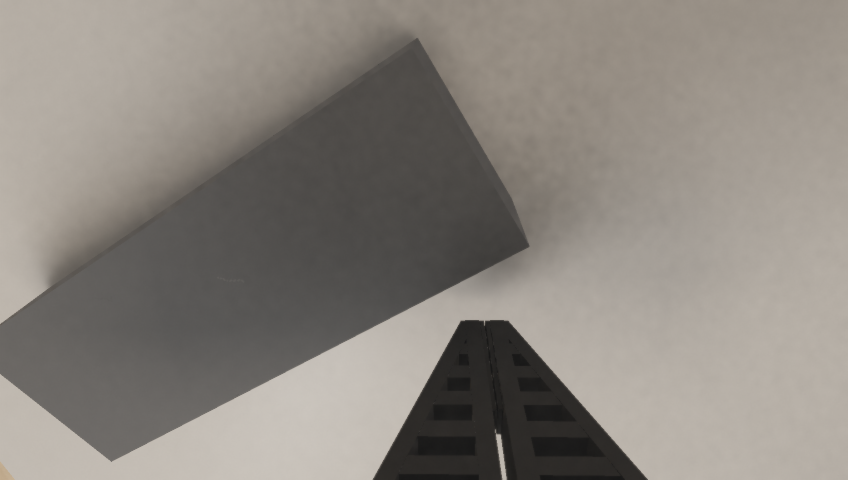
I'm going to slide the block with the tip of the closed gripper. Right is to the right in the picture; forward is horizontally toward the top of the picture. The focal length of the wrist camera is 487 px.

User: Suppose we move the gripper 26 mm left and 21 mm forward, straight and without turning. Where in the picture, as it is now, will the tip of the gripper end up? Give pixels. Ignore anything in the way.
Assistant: [363, 245]

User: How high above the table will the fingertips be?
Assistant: 12 mm

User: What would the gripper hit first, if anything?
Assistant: The block
